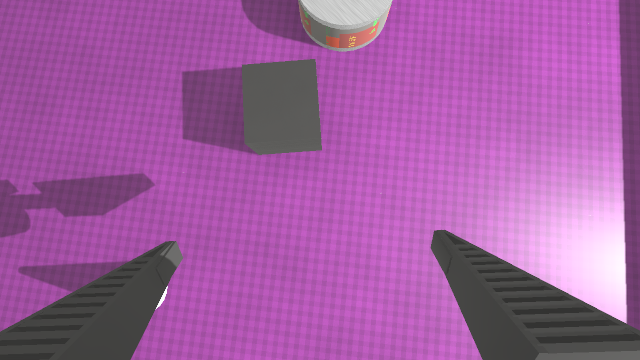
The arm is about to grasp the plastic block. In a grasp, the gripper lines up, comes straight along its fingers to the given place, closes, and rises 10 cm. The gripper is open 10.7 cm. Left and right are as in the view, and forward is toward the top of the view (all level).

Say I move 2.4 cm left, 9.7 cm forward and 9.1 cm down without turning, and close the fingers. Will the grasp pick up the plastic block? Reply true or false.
true
